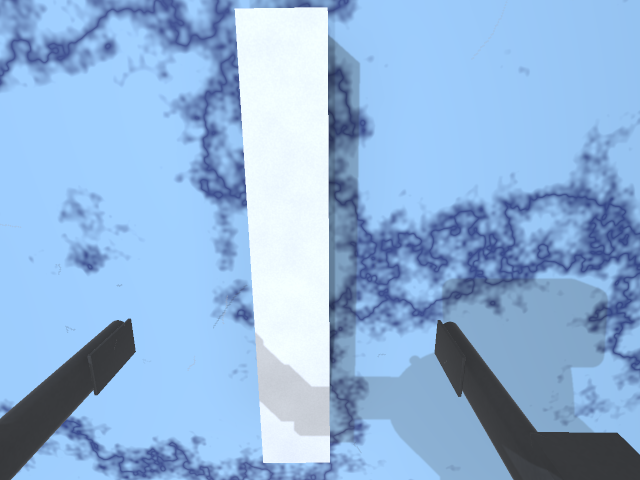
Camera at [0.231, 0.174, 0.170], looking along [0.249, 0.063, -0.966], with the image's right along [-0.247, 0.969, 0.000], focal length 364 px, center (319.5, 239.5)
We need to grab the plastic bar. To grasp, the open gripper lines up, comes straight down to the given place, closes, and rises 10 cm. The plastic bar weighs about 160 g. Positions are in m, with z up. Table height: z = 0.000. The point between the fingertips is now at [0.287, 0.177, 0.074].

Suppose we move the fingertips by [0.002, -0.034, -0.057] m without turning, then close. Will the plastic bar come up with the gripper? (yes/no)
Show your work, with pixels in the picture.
Open fingertips: [119, 256] and [320, 257]
Their height above the table: 0.018 m
Way in: a finger hits the plastic bar at [321, 253].
Answer: no
